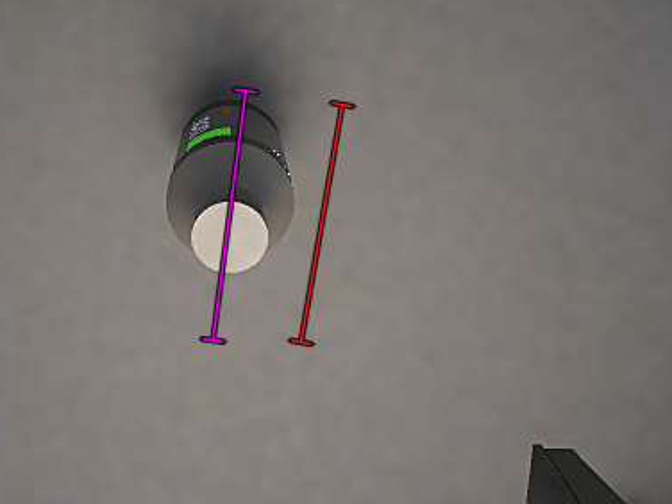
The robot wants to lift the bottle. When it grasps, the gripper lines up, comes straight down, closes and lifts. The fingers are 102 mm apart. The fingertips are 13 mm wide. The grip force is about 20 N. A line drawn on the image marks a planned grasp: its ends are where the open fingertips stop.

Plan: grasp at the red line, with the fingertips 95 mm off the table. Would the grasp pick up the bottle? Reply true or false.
false
